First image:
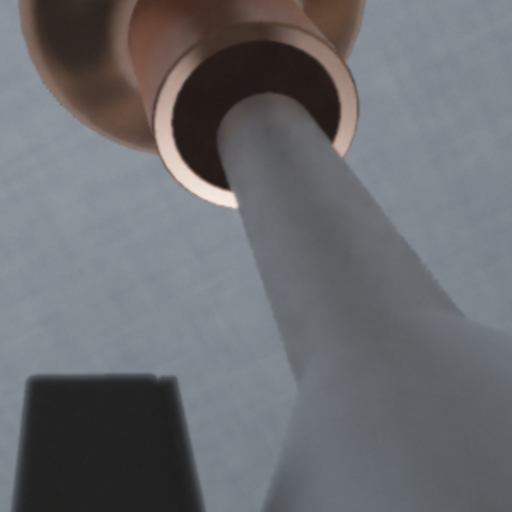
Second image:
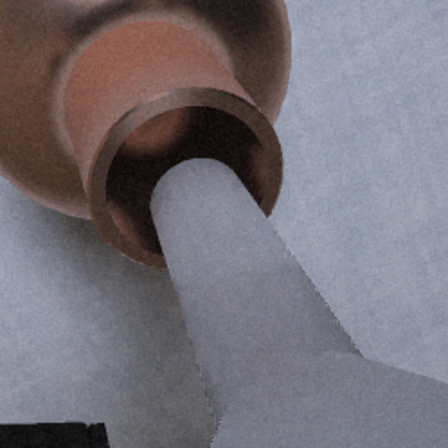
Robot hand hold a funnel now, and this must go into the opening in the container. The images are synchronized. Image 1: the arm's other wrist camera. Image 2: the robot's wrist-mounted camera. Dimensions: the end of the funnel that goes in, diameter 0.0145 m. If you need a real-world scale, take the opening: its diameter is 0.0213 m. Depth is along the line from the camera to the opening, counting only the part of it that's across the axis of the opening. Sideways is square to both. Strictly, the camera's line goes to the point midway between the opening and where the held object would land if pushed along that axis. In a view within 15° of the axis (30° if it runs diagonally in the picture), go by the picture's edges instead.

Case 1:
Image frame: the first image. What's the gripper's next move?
It's lined up and straight, so push it straight in.
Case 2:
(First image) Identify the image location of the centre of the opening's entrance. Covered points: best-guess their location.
(255, 119)
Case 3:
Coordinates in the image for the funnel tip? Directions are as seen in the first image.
(265, 137)
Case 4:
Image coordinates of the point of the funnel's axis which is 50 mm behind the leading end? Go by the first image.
(443, 472)
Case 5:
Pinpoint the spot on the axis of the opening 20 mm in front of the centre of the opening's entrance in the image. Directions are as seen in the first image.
(300, 204)
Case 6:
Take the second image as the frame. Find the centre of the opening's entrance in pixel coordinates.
(188, 184)
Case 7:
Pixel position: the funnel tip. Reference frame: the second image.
(196, 201)
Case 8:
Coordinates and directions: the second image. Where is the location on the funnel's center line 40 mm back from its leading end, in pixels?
(296, 407)
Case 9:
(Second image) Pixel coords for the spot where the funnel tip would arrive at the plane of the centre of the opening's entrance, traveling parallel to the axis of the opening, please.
(188, 184)
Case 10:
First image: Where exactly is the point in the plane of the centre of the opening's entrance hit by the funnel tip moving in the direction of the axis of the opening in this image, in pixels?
(255, 119)
